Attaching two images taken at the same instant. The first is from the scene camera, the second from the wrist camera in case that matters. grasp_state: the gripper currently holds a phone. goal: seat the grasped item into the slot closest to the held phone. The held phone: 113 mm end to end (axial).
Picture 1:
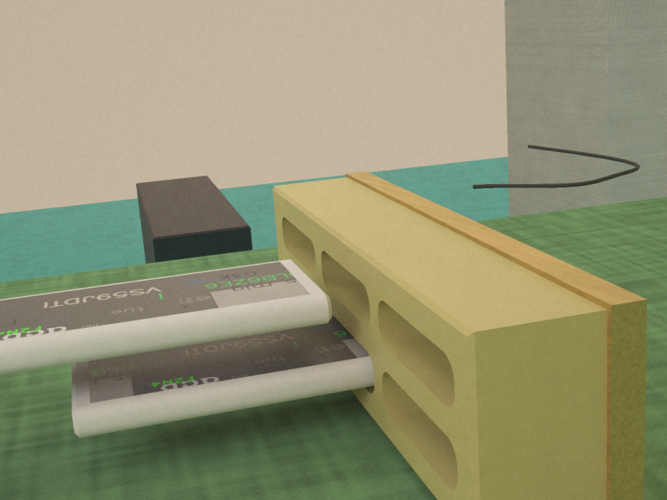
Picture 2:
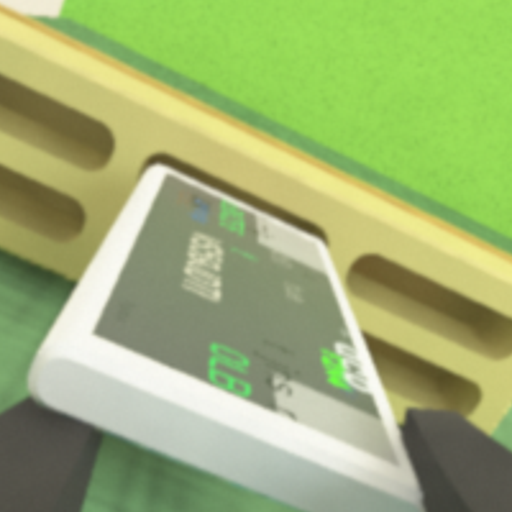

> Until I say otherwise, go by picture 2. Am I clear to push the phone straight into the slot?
Yes. It's lined up and straight, so push it straight in.
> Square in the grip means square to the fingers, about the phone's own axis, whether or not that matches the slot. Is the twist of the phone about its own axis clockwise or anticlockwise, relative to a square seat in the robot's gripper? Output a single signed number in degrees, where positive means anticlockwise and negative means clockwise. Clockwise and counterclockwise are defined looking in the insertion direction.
-20
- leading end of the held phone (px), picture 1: [311, 288]
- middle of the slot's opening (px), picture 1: [343, 286]
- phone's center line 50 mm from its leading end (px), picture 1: [146, 312]
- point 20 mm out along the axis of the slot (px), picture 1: [280, 295]
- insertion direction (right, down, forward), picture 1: [0.96, -0.13, 0.25]
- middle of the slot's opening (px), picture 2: [234, 213]
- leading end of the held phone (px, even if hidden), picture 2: [234, 219]
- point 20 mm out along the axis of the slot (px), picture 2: [233, 232]
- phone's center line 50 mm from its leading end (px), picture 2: [234, 282]
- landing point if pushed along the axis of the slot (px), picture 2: [235, 210]
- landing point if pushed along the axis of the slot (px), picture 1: [343, 283]
